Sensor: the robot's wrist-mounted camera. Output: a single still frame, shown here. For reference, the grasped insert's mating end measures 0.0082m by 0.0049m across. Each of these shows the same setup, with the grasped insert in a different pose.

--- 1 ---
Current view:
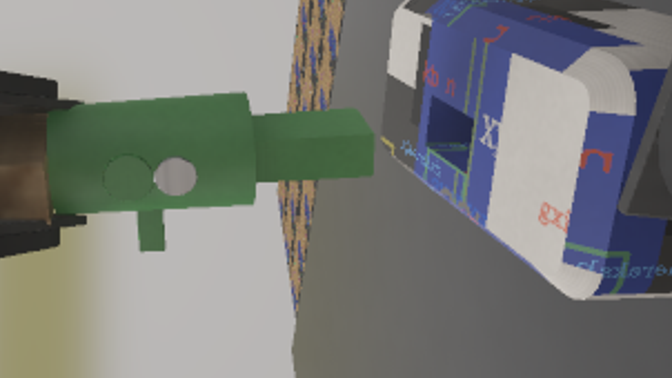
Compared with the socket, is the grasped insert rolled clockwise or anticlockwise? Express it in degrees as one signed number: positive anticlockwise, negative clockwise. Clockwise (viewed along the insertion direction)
-2
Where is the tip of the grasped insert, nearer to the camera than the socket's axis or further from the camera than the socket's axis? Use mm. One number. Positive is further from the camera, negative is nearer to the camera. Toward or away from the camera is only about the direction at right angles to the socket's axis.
1.4
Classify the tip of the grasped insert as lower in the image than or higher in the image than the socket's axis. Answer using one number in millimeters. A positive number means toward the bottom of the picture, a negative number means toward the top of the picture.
0.5

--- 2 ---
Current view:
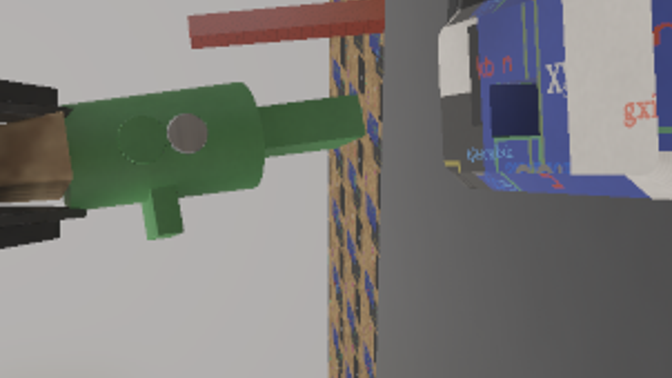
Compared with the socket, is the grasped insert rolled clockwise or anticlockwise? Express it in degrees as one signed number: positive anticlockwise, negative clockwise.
9
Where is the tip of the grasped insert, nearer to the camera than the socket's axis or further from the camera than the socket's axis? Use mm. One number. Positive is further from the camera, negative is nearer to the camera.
8.3
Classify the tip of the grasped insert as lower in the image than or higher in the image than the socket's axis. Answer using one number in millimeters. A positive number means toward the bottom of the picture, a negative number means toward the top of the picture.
0.7

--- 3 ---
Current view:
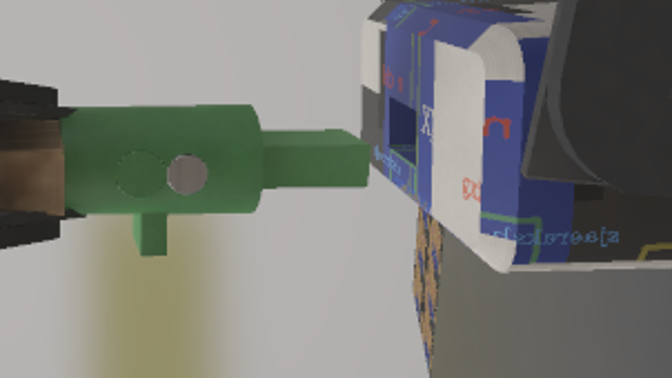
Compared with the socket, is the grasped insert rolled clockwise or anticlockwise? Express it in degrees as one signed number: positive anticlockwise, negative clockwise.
0
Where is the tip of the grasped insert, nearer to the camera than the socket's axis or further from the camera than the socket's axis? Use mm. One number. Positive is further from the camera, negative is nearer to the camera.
3.8
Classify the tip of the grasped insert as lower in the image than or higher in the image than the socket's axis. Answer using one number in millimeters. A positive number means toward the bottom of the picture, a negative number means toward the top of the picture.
2.8
